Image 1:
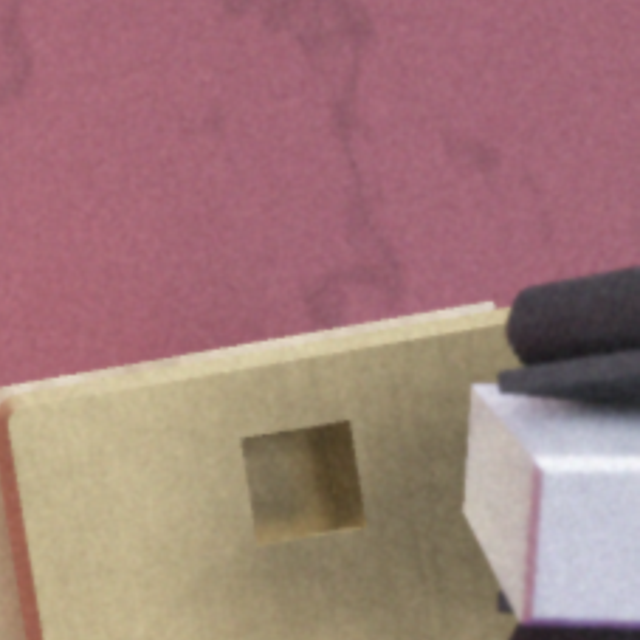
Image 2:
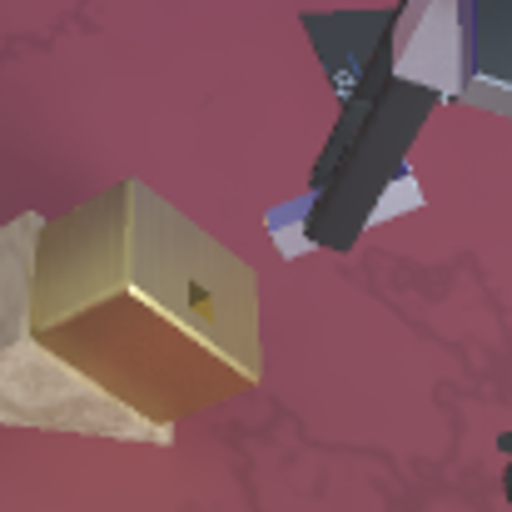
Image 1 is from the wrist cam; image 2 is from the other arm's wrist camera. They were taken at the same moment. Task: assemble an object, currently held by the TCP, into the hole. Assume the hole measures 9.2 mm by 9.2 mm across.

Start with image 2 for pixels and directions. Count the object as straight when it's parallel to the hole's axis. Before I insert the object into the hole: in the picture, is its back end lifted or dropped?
Dropped
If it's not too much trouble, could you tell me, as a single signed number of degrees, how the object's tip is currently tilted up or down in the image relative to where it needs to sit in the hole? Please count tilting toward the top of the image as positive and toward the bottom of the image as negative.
+4°
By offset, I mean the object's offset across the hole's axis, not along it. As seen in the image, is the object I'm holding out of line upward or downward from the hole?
upward
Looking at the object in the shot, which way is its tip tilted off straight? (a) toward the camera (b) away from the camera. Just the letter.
a
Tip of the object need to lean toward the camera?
No
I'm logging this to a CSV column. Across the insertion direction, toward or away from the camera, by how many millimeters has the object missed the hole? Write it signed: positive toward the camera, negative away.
5.8
